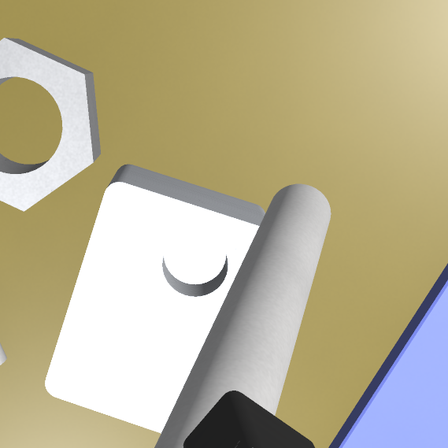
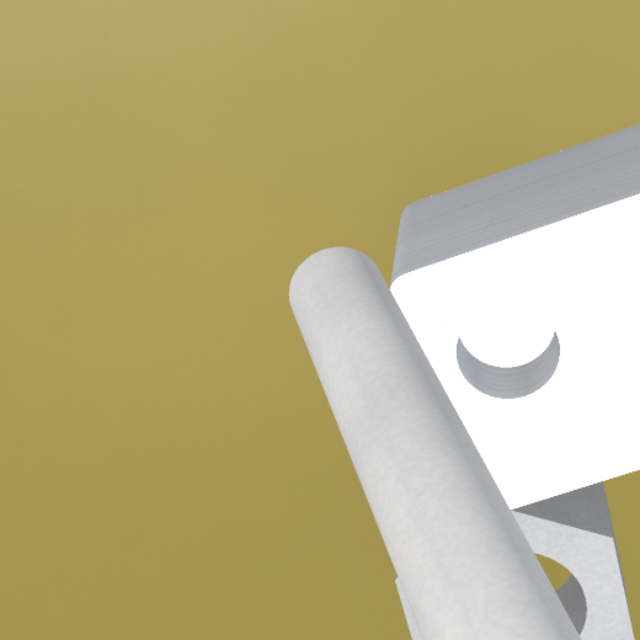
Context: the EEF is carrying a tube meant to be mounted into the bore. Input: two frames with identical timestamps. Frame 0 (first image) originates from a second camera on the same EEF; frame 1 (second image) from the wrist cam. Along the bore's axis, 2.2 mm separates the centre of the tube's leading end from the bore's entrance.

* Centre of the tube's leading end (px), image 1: (299, 212)
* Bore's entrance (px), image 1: (195, 265)
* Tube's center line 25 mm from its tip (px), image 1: (284, 253)
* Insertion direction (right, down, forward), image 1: [0.13, -0.18, 0.98]
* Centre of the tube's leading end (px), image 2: (336, 290)
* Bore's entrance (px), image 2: (508, 352)
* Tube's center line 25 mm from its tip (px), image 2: (374, 371)
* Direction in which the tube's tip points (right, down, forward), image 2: [-0.28, -0.47, 0.84]
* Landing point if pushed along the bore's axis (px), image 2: (337, 285)
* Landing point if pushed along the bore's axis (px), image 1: (298, 210)
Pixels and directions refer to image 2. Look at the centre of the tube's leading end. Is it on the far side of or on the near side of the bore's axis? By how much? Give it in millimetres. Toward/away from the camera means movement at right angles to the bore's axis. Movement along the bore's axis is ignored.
8.3 mm to the near side
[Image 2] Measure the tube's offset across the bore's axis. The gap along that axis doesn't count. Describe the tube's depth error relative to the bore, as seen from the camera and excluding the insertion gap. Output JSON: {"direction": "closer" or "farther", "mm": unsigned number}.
{"direction": "closer", "mm": 8.3}
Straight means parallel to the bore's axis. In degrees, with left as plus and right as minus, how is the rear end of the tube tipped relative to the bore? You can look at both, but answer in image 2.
-16.6°
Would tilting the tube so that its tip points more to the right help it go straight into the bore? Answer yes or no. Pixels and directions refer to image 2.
yes
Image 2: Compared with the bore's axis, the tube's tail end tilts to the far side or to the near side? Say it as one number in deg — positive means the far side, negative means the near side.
3.1
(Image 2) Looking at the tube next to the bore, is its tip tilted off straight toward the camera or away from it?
Its tip is tilted off toward the camera.
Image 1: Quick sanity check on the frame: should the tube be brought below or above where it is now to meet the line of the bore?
Below
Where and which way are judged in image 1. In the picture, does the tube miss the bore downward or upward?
It misses upward in the picture.
